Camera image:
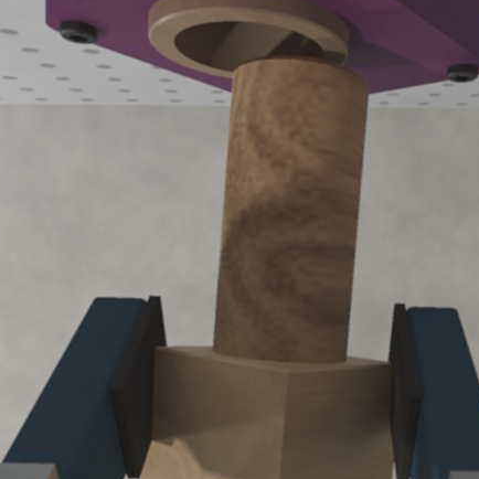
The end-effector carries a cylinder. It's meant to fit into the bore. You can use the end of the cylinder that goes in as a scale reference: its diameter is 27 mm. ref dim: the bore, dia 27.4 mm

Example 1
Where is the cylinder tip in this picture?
(302,78)

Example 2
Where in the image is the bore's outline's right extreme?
(324,56)

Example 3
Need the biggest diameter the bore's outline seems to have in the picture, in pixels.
151

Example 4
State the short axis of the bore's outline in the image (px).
52

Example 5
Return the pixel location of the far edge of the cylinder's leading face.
(299,97)

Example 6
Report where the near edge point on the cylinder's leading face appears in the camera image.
(305,56)

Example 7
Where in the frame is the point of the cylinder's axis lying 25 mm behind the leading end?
(292,205)

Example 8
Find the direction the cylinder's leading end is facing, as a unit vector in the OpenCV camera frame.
[0.08, -1.00, -0.04]

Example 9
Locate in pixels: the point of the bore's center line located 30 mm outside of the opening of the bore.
(246,214)

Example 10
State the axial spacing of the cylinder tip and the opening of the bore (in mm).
2.0

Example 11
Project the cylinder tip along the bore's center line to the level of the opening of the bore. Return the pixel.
(302,68)

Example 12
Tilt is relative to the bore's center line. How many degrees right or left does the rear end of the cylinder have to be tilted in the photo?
3° right.

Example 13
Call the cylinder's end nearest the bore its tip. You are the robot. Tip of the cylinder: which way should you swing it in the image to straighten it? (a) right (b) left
b

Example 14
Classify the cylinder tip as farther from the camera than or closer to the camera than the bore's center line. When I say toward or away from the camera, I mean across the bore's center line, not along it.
Farther

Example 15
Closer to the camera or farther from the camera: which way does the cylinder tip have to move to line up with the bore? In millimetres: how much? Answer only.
7.5 mm closer

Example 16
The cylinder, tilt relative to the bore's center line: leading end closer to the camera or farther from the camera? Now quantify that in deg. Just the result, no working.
1° farther

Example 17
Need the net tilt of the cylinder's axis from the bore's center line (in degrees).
3
